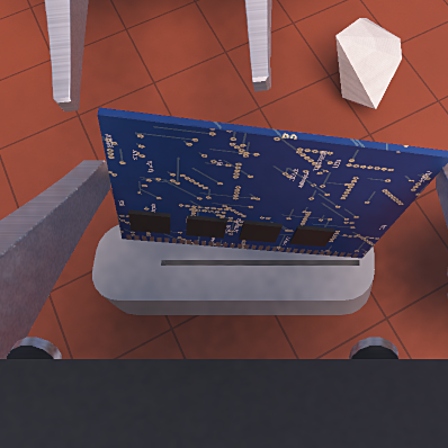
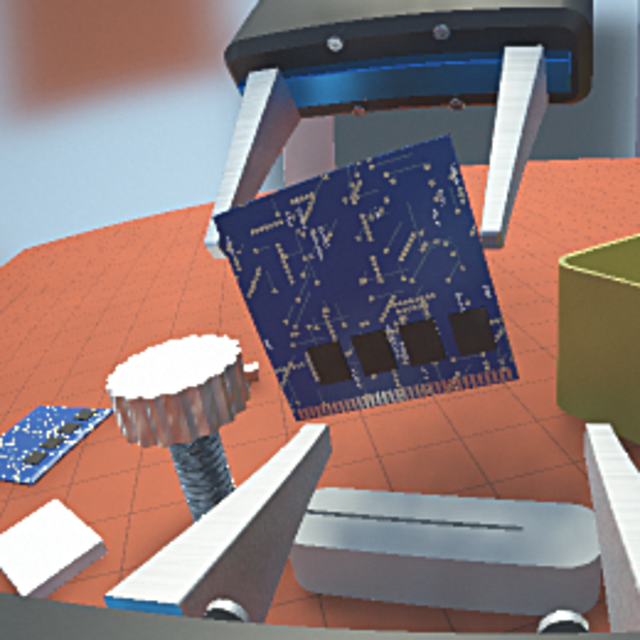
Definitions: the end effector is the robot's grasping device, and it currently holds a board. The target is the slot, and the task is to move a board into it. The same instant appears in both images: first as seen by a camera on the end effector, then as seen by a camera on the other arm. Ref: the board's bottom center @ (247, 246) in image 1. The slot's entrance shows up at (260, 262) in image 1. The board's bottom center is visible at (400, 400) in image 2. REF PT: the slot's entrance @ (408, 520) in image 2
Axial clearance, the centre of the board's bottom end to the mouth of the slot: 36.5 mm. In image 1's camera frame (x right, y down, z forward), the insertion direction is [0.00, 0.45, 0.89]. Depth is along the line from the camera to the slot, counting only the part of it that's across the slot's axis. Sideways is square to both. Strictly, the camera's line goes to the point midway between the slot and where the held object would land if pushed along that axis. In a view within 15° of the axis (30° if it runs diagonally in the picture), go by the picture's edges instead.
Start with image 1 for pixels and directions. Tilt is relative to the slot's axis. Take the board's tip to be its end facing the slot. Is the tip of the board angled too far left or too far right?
Too far left
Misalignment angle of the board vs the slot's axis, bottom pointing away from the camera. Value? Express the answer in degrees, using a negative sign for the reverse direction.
5
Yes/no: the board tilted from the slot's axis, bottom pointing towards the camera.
no
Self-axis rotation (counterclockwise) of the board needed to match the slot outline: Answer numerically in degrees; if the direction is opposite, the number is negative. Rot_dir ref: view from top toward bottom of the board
0
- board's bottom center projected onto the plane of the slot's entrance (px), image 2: (413, 505)
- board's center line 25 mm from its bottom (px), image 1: (258, 213)
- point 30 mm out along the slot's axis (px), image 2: (396, 434)
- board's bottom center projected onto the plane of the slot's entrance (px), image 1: (260, 283)
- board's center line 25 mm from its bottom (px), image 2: (370, 319)
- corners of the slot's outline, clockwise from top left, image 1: (164, 259), (357, 259), (357, 265), (163, 265)
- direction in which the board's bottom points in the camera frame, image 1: [-0.24, 0.43, 0.87]
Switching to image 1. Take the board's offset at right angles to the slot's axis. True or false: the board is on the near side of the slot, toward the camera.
True
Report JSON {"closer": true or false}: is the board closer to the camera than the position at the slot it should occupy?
{"closer": true}
